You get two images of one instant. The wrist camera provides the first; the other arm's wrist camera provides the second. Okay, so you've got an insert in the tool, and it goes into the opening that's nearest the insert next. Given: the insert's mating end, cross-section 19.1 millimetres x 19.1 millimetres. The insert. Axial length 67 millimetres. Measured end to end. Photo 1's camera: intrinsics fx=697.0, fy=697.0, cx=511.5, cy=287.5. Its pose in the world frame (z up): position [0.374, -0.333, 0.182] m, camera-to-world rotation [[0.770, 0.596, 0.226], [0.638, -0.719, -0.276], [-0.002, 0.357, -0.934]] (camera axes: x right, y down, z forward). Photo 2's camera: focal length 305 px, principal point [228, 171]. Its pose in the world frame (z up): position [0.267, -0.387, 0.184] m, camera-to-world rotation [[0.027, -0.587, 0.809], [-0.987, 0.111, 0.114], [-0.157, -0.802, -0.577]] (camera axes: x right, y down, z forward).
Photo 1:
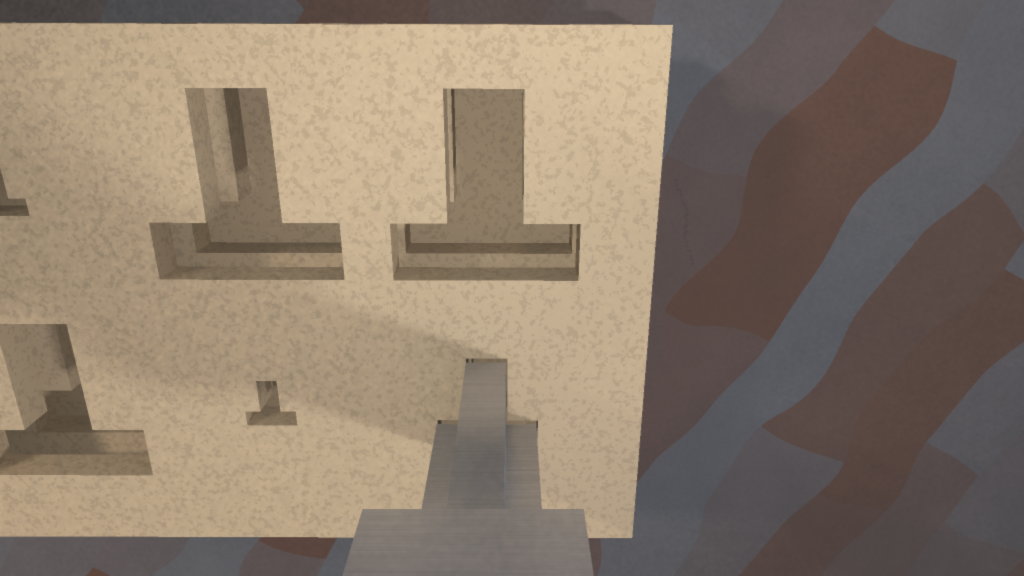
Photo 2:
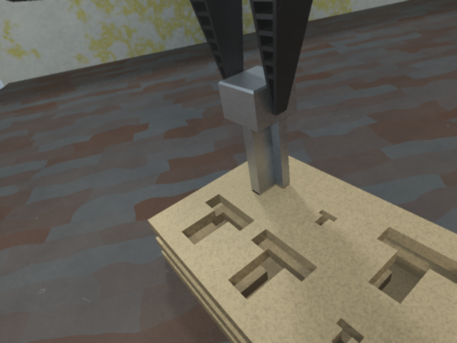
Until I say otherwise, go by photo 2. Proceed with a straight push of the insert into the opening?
Yes. It's lined up and straight, so push it straight in.
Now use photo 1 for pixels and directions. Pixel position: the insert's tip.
[486, 404]
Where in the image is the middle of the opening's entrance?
[487, 404]
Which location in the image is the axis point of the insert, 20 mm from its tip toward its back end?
[482, 466]
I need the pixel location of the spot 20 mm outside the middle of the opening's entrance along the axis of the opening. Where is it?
[483, 466]
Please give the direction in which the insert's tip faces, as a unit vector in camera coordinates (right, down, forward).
[0.00, -0.36, 0.93]
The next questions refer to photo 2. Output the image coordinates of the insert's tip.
[267, 185]
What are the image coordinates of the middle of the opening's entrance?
[267, 185]
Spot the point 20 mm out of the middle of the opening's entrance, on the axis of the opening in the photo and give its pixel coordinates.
[264, 158]
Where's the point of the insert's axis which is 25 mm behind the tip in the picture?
[263, 150]
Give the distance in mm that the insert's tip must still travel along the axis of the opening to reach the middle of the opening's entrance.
0.2 mm
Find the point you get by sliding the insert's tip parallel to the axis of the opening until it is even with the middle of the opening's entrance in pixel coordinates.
[267, 185]
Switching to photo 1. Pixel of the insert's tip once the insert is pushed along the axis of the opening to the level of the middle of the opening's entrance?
[486, 404]
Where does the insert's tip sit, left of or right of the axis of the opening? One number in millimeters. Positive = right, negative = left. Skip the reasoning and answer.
-0.2
